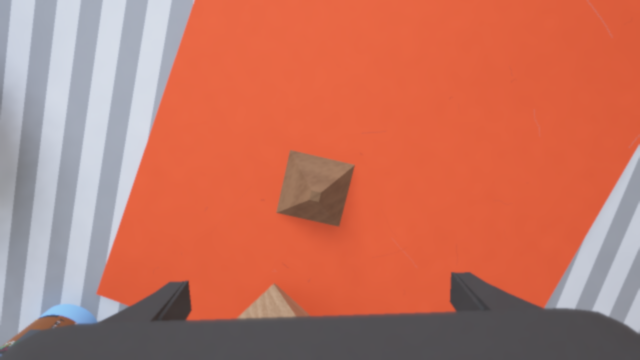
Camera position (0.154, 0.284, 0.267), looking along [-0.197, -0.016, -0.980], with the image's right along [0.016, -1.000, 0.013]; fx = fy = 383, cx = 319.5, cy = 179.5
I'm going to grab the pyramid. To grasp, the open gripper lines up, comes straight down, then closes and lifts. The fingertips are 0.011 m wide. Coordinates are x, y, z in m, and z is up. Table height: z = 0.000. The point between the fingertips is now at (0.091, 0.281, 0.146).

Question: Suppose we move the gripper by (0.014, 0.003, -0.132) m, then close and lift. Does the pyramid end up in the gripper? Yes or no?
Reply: No
